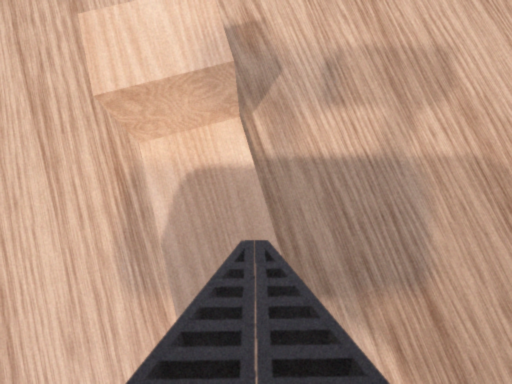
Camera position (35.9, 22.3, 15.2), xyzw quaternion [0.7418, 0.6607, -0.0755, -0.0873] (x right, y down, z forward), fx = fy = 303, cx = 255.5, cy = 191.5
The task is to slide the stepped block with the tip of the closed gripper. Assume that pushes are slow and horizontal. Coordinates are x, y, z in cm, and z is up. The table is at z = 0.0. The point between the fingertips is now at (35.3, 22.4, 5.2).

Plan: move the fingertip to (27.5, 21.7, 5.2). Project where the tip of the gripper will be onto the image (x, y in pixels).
(215, 43)

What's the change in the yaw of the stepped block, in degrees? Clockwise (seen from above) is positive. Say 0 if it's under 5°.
-6

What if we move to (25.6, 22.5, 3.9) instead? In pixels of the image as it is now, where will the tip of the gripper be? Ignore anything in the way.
(233, 24)

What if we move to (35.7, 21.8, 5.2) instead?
(239, 259)

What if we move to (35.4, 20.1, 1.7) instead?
(204, 259)

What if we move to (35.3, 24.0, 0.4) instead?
(288, 247)

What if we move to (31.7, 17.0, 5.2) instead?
(89, 158)
